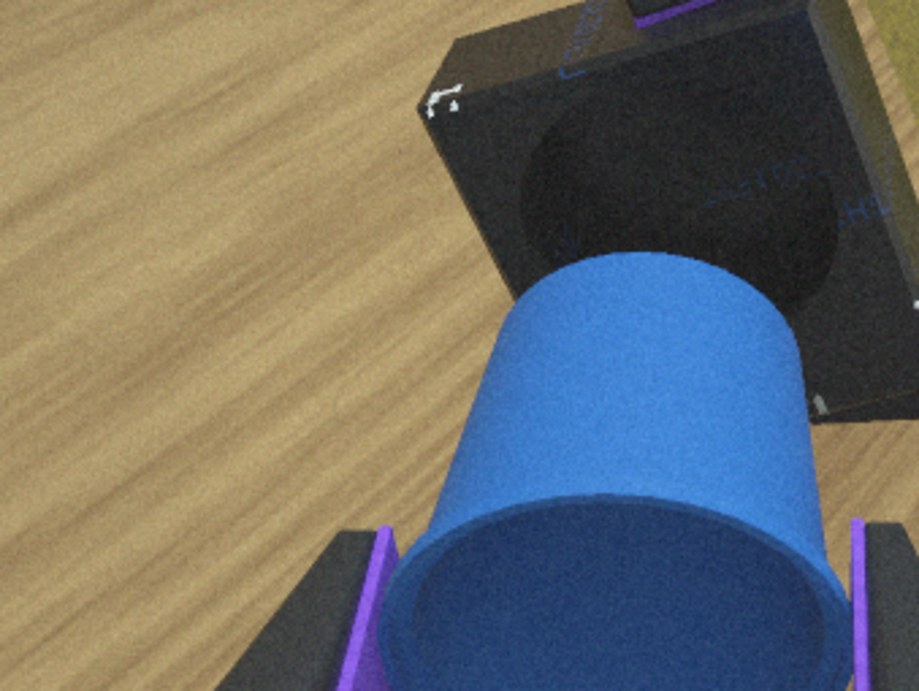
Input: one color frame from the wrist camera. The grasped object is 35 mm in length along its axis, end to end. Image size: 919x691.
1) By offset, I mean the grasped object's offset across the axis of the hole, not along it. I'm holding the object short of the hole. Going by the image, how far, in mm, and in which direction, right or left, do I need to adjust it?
0.6 mm, left
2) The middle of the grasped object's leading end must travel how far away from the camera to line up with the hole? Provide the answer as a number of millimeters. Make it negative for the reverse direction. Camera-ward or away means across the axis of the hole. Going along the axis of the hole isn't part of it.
+1.0
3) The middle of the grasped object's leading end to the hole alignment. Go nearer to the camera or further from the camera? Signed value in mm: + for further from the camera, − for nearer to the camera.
+1.0
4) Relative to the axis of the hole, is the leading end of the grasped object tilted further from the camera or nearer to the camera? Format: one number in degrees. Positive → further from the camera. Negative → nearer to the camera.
-6
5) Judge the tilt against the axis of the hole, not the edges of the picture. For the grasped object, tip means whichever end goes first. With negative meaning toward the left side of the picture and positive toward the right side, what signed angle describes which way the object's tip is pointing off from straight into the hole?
-5°
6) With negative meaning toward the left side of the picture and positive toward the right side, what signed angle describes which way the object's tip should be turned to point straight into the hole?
+5°
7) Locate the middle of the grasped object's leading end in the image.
(649, 371)
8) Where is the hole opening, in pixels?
(679, 223)
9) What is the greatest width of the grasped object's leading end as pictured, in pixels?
306 px
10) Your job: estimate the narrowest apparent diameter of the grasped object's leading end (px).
223 px
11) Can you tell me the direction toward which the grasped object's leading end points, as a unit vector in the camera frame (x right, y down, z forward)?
[-0.04, -0.63, 0.78]
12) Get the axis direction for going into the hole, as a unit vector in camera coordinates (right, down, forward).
[0.02, -0.53, 0.85]
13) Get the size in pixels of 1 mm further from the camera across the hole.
7.4
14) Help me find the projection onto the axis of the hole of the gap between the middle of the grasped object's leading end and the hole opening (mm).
30.4 mm
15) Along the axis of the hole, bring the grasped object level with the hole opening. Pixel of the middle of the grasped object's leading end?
(686, 217)
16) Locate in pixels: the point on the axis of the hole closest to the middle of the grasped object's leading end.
(640, 377)
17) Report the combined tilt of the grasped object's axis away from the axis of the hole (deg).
8°
